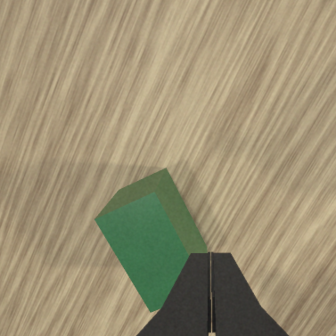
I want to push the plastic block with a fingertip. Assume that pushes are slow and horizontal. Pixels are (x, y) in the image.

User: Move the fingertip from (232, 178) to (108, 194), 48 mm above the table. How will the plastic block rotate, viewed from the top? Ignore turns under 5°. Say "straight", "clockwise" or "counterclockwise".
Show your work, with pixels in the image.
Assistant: In the image, it goes mostly left.
The center of mass is at (158, 235). Projected to the push's height, it's at (155, 246).
The push's line passes above the center of mass.
Pushing left, above the center of mass, turns it counterclockwise.
Answer: counterclockwise
